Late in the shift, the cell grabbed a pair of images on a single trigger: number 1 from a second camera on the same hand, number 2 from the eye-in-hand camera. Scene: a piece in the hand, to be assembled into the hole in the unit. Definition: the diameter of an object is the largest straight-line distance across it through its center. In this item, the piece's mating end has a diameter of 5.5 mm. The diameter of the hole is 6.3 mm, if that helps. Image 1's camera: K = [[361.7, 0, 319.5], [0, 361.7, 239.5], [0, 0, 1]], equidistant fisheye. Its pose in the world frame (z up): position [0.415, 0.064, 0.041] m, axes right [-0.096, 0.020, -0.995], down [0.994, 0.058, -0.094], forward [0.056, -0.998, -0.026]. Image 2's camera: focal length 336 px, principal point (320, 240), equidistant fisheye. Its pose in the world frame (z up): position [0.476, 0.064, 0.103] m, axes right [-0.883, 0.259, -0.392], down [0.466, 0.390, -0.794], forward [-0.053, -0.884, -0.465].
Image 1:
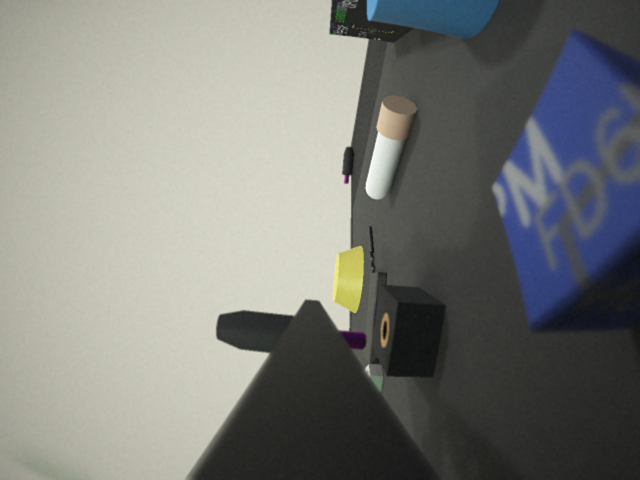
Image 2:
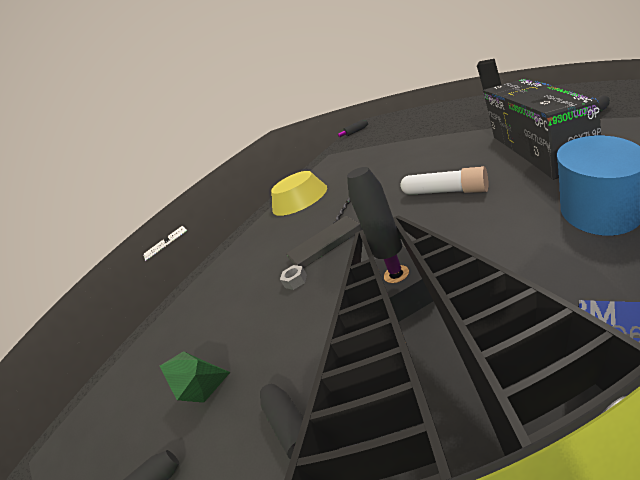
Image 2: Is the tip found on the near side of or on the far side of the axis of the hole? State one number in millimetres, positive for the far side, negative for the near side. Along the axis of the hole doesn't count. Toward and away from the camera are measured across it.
-7
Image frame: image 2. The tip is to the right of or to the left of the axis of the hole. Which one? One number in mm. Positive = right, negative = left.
0
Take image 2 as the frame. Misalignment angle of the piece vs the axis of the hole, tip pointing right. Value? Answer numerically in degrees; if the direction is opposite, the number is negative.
0
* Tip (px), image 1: (365, 341)
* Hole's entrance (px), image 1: (384, 330)
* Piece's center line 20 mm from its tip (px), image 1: (297, 335)
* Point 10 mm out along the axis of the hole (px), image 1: (353, 328)
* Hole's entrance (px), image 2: (396, 273)
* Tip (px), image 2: (395, 270)
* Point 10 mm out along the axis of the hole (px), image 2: (389, 255)
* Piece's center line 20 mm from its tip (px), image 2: (380, 229)
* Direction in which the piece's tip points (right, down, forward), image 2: [0.39, 0.79, 0.47]
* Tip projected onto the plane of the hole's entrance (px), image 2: (399, 283)
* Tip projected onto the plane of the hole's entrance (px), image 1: (388, 342)
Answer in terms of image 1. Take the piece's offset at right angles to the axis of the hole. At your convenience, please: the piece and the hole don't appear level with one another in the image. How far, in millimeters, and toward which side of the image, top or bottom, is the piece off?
Toward the bottom, 4 mm
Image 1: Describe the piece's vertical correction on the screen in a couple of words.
Move it up
